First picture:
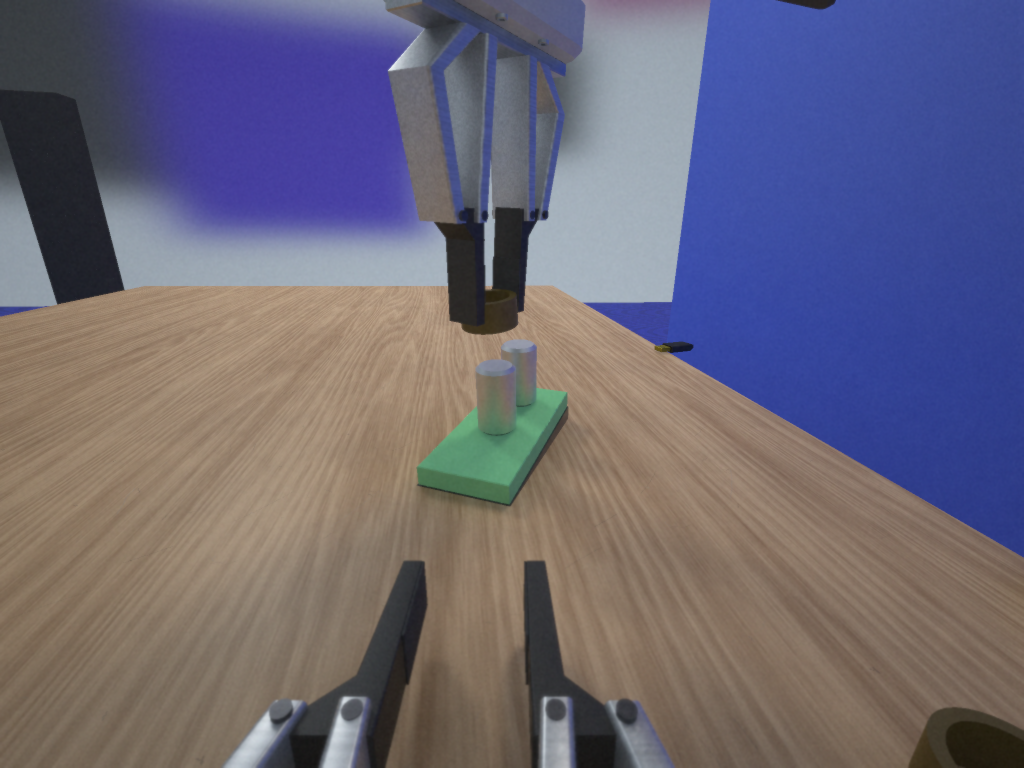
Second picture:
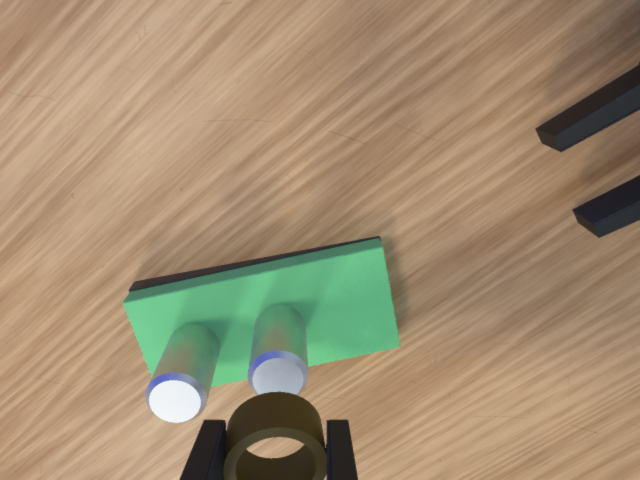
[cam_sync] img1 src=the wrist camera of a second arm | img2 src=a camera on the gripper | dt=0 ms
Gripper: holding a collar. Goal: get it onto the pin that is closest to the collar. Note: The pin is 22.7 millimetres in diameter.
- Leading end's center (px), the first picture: (490, 325)
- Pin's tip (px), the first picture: (495, 365)
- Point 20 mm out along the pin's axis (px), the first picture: (494, 330)
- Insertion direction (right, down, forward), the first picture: [0.01, 0.92, 0.40]
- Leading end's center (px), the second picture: (274, 429)
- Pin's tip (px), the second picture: (278, 379)
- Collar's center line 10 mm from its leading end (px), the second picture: (275, 453)
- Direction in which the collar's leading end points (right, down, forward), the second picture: [-0.11, -0.36, 0.93]
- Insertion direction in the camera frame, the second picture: [-0.05, -0.33, 0.94]
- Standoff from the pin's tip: 22.4 mm
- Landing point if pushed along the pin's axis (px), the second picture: (276, 387)
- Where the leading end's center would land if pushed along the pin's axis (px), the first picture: (491, 363)

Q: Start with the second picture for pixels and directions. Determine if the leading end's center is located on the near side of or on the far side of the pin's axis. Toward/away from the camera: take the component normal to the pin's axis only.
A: Far side

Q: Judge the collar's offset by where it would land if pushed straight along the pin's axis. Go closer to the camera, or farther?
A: Closer.

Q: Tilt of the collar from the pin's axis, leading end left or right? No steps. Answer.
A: Left

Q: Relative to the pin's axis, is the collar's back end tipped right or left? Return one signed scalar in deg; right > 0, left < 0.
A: 3

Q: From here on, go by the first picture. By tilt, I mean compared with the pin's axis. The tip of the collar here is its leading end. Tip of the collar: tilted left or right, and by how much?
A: Right by 3°

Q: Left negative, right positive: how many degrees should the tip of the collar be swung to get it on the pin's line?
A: -3°

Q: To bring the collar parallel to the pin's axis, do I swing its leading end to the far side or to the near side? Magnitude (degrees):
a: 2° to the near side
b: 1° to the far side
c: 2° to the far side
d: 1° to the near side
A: a
